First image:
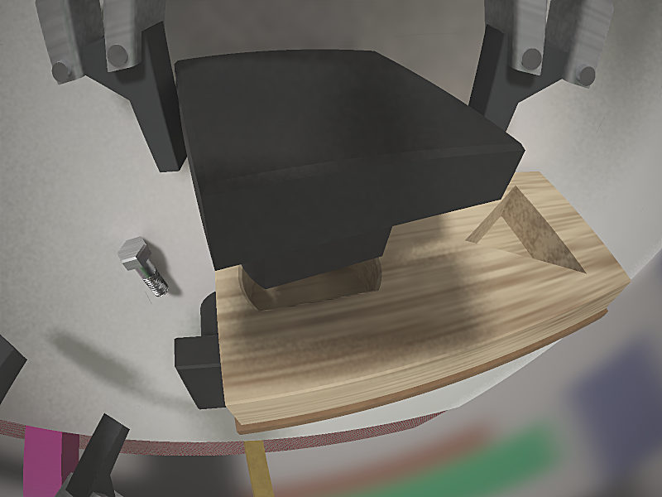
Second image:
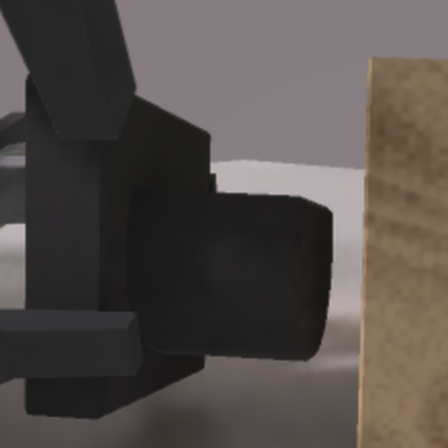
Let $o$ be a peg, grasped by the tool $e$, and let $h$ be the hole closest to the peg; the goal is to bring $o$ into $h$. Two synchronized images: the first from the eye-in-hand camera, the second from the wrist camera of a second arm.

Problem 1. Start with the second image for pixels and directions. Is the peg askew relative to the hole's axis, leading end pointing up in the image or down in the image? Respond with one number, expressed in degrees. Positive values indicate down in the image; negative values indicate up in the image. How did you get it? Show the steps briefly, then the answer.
Leading end at (318, 260)
30 mm back along its center line: (173, 253)
If it were straight, that would be at (170, 255)
The difference has a component of 2.1 px up in the image
At about 4.94 px/mm, that's 2.1 / 4.94 = 0.4 mm
Its back end leans asin(0.4 / 30) = 1° that way, so its leading end points down in the image
Answer: 1
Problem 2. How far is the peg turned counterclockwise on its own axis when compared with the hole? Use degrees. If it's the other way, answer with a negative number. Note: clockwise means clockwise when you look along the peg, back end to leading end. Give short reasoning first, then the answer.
Across its leading end, its midline runs from (315, 334) to (321, 186)
Matched to the hole, that would run from (318, 331) to (319, 186)
So it's rolled about 11° counterclockwise
Answer: 11
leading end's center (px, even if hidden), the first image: (309, 244)
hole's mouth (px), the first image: (309, 266)
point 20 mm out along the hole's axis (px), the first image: (310, 217)
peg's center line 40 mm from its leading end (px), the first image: (325, 109)
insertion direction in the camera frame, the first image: [-0.04, 0.67, 0.74]
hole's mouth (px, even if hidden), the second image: (367, 262)
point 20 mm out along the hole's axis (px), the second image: (268, 258)
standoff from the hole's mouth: 9.8 mm
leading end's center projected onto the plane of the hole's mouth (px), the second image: (367, 262)
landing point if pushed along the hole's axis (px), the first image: (309, 266)
